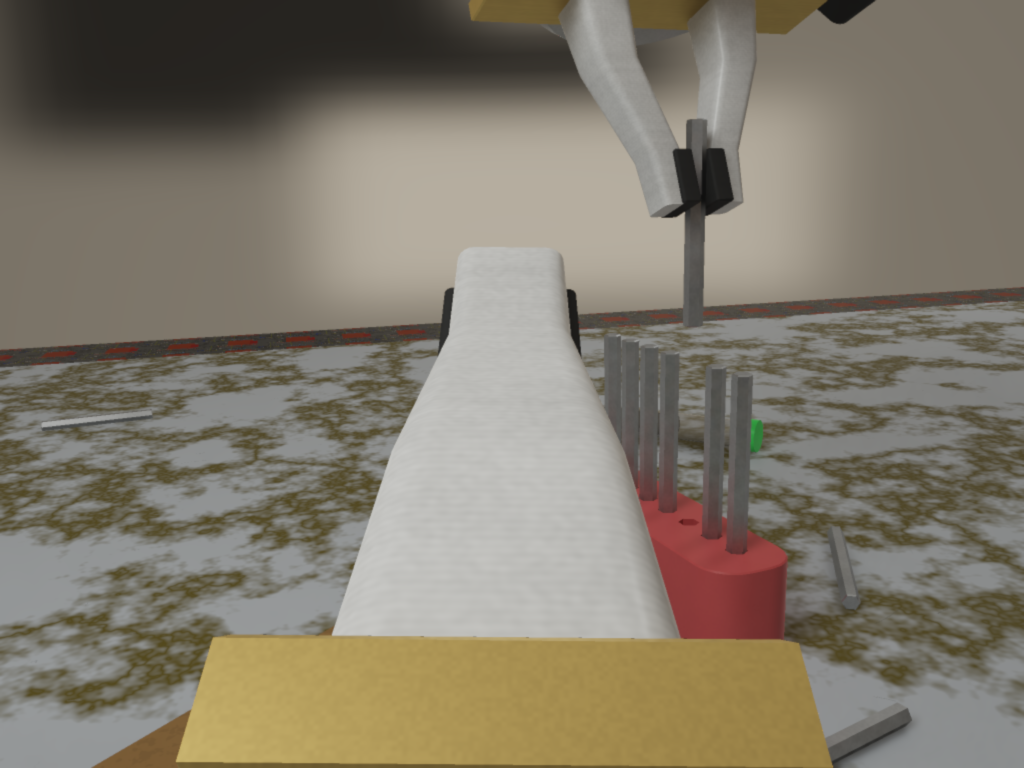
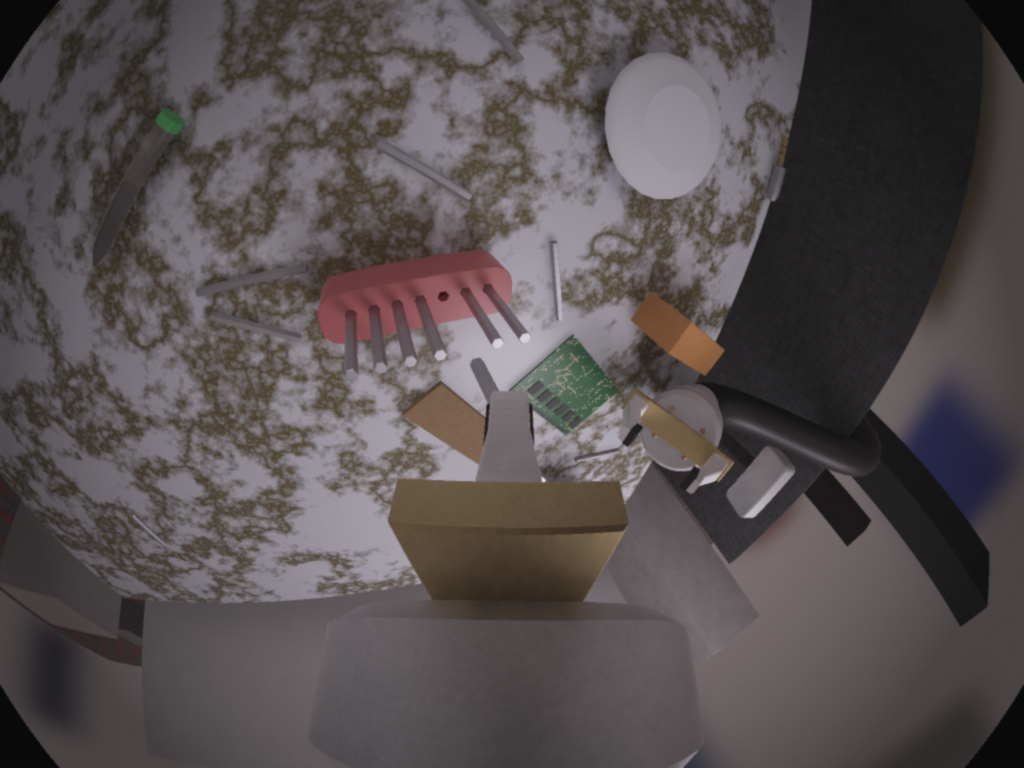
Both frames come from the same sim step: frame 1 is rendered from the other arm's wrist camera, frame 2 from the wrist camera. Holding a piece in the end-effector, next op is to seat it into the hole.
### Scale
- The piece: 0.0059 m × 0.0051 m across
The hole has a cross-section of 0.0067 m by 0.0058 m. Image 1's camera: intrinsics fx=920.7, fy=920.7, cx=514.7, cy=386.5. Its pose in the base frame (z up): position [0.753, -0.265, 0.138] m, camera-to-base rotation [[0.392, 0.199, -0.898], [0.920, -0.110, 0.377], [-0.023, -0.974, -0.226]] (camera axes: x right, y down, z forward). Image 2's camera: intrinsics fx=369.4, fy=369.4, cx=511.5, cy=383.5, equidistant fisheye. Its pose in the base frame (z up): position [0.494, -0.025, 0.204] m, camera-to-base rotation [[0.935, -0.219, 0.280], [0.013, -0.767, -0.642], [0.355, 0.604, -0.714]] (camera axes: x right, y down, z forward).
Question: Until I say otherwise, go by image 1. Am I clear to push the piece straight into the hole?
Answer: Yes. It's lined up and straight, so push it straight in.
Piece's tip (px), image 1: (692, 326)
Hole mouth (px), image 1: (688, 522)
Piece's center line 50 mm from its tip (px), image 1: (696, 153)
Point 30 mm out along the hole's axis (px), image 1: (690, 430)
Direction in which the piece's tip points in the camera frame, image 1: [0.02, 0.97, 0.22]
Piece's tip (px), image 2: (476, 362)
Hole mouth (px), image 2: (443, 296)
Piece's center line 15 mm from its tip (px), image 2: (488, 386)
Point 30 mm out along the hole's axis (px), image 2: (456, 323)
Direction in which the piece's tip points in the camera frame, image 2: [-0.35, -0.60, 0.72]
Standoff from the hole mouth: 62.4 mm
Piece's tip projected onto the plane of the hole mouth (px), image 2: (443, 296)
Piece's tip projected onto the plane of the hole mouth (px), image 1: (688, 522)
